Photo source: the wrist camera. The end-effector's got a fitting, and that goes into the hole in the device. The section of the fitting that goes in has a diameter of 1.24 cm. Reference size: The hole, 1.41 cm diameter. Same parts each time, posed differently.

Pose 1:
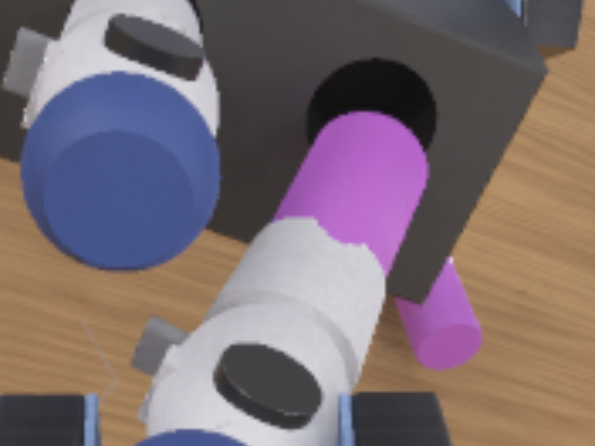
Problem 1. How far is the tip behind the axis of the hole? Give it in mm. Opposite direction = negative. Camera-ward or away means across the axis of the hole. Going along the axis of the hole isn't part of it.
1.9

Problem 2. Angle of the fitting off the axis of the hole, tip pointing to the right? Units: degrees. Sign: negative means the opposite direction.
22

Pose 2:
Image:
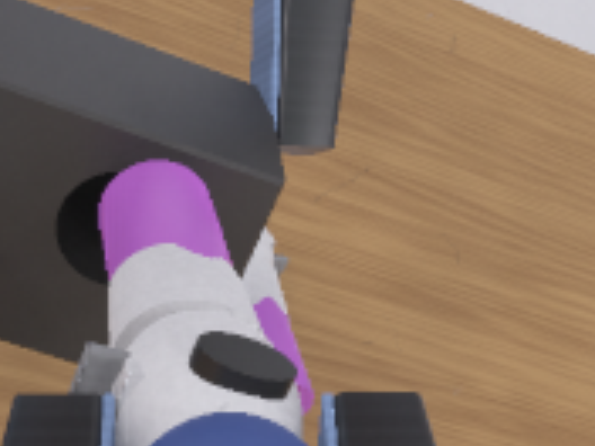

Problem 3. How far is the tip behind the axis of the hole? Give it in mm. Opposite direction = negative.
-3.8

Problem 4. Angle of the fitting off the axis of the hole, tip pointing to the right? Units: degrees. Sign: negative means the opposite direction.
-6

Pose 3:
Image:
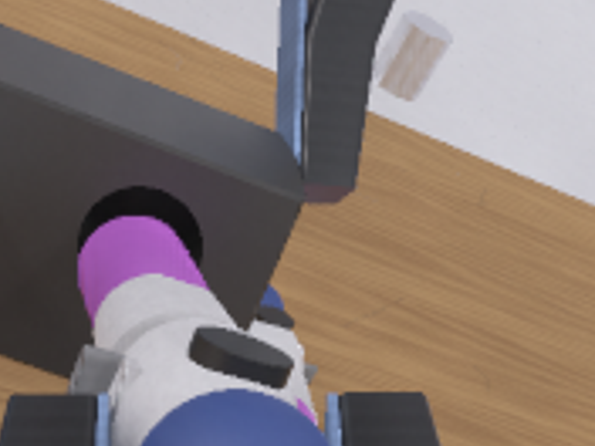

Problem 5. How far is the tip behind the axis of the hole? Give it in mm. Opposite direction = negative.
1.4

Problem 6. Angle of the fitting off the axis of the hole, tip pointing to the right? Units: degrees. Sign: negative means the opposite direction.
-11

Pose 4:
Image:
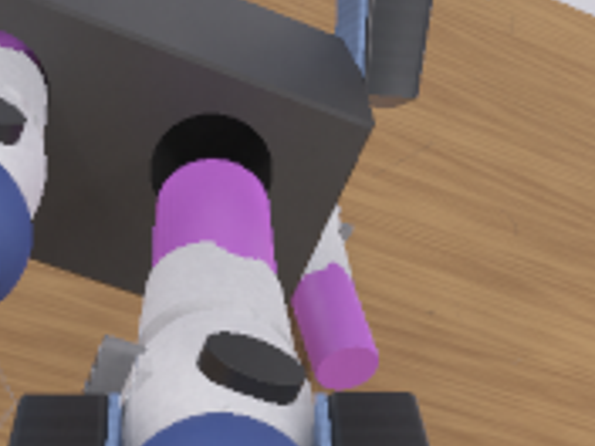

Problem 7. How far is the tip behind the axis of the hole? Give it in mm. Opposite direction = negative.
0.0

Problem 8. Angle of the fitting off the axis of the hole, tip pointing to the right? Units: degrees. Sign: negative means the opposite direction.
0

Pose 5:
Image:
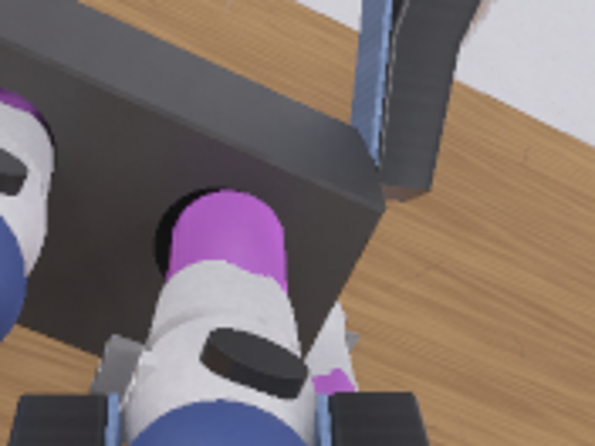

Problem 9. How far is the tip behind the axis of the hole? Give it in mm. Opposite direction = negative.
-1.3

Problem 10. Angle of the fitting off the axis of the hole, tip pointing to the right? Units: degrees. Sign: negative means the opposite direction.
0

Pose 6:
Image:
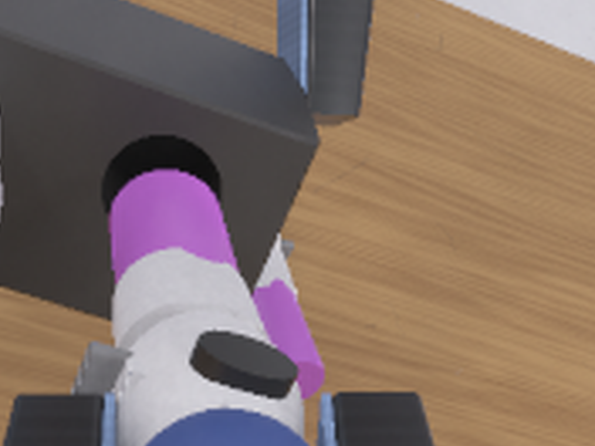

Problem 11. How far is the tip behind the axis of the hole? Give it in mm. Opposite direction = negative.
-1.9

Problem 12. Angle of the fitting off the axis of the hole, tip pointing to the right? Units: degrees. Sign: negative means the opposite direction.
-3
